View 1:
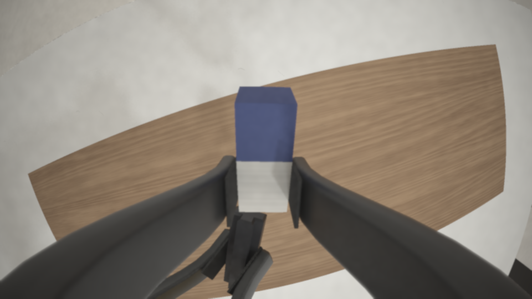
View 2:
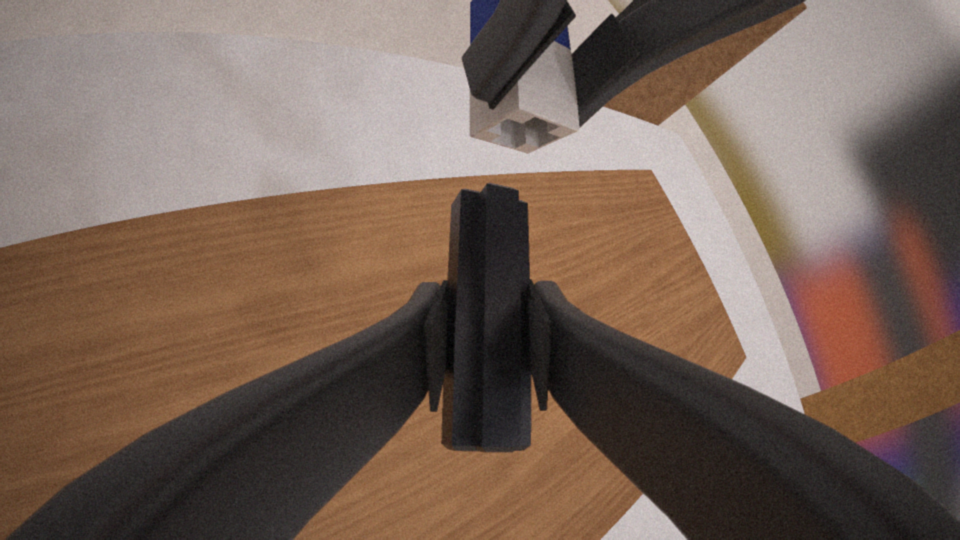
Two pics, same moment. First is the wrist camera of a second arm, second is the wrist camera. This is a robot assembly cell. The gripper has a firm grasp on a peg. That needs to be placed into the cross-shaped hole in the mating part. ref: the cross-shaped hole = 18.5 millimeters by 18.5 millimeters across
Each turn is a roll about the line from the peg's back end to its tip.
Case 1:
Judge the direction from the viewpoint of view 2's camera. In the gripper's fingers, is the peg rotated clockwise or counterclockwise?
Clockwise
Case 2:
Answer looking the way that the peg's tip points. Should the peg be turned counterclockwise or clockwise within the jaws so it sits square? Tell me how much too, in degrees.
21° counterclockwise
